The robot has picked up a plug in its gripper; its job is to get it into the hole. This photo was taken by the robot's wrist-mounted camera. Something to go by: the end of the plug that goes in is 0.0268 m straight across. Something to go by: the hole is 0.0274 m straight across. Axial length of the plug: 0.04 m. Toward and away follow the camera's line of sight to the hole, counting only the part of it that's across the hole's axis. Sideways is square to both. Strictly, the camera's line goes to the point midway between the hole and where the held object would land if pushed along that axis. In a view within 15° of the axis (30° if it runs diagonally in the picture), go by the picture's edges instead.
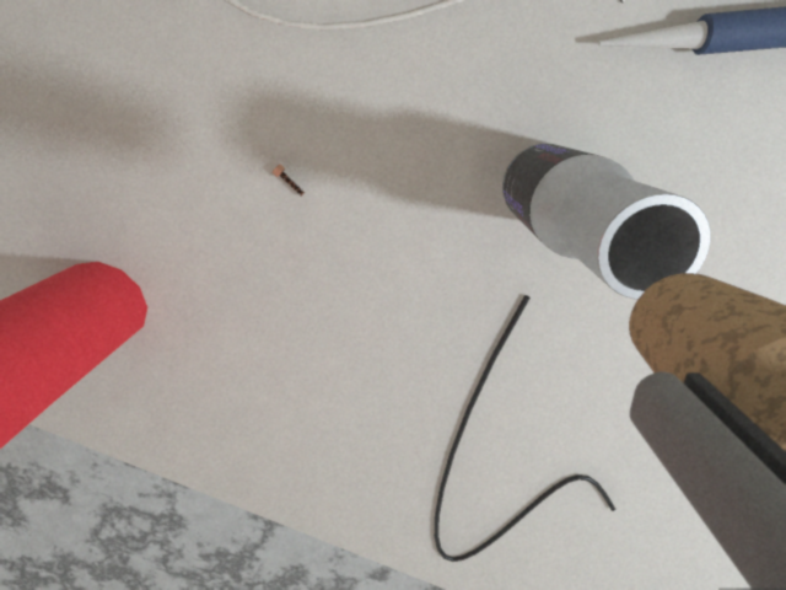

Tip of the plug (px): [681, 321]
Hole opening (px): [653, 249]
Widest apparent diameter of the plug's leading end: 109 px
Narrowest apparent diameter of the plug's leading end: 89 px
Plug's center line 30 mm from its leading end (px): [762, 381]
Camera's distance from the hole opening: 15.8 cm
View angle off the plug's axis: 33 deg
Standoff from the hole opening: 33 mm
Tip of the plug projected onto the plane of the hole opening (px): [621, 274]
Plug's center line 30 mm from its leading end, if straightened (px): [773, 393]
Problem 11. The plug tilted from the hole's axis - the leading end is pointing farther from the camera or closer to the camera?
Farther
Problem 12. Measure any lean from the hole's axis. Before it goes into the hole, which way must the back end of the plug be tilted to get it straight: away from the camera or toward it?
The back end must be tilted 6° away from the camera.
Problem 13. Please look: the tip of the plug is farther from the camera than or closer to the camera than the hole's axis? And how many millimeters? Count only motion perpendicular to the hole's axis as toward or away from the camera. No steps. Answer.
Closer, 3 mm
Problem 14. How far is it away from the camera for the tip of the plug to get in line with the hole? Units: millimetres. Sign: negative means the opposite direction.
3
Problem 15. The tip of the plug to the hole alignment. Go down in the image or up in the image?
Up
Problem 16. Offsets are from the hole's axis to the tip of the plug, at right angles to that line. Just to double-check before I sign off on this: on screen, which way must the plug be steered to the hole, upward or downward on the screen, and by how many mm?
Upward, 11 mm
